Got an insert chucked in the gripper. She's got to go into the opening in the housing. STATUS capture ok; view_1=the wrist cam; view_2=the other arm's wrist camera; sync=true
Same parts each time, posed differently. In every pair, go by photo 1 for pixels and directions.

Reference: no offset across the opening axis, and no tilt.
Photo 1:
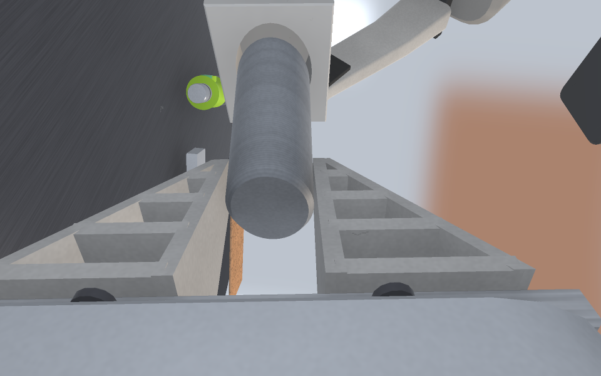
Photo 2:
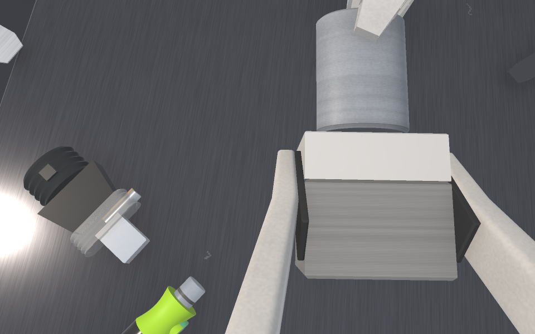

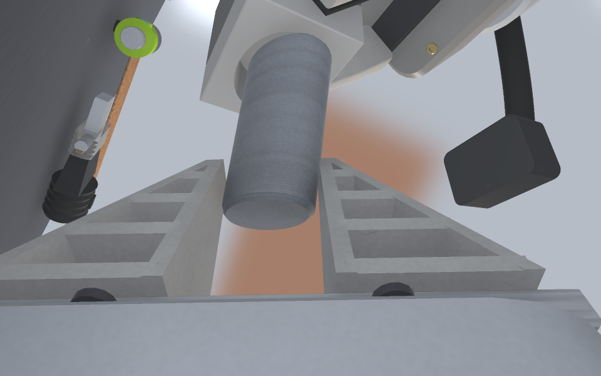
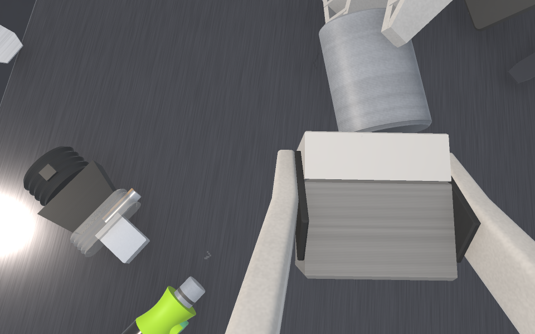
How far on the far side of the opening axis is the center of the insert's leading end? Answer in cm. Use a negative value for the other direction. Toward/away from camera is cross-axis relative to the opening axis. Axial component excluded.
-0.68
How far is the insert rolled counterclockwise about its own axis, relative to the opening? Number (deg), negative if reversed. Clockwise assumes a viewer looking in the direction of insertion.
0.9
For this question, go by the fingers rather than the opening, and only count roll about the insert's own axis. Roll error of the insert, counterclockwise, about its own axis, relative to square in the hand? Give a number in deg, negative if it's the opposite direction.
-26.0
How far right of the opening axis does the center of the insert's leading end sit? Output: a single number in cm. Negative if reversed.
0.36
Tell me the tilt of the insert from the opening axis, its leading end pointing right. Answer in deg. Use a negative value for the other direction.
4.8
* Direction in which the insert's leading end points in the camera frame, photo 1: [0.11, -0.93, 0.35]

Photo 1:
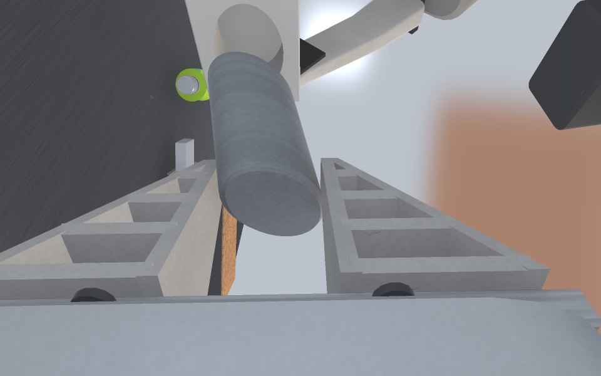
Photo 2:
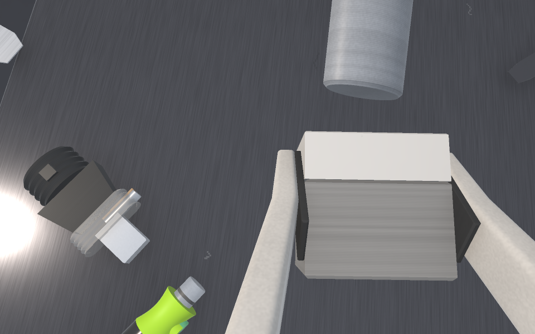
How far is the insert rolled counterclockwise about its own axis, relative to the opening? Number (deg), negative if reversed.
30.0
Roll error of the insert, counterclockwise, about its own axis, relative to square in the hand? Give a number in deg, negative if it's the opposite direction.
30.5
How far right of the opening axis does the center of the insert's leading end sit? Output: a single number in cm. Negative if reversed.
0.20
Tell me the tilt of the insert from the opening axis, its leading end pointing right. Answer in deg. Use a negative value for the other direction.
-9.6
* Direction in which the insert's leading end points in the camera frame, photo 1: [-0.20, -0.76, 0.62]

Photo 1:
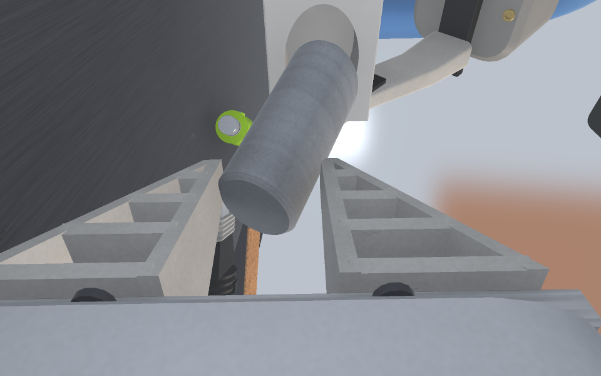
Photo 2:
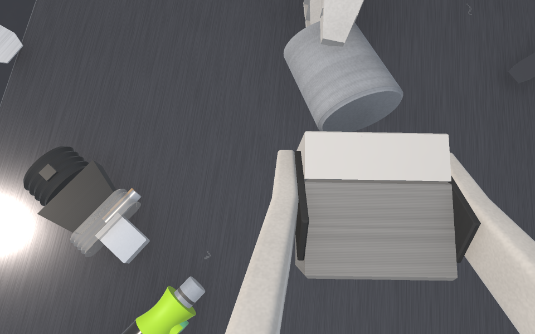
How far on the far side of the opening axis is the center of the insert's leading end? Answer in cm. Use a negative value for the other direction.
0.01
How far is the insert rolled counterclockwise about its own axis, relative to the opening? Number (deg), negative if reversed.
-10.5
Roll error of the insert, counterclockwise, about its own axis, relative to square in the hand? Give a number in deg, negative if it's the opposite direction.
-6.4
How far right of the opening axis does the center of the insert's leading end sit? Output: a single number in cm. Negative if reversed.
0.00
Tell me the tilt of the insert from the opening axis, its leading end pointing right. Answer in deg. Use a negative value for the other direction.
26.5
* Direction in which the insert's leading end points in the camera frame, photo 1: [0.40, -0.82, 0.42]

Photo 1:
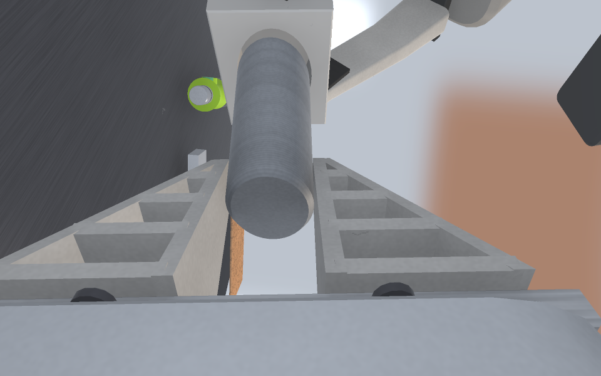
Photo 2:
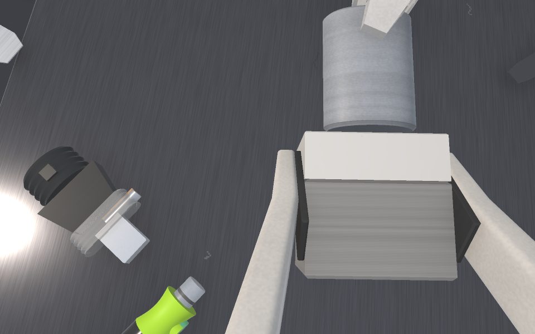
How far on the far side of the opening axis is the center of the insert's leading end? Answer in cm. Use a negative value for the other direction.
-0.23
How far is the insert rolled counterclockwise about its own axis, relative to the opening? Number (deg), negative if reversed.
0.0
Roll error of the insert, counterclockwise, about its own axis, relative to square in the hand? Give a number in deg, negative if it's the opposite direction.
0.0
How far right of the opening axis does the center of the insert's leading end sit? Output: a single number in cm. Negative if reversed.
-0.02
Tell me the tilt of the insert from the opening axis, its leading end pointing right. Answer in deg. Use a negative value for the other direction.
0.0
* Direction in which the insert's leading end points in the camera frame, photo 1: [-0.02, -0.84, 0.53]
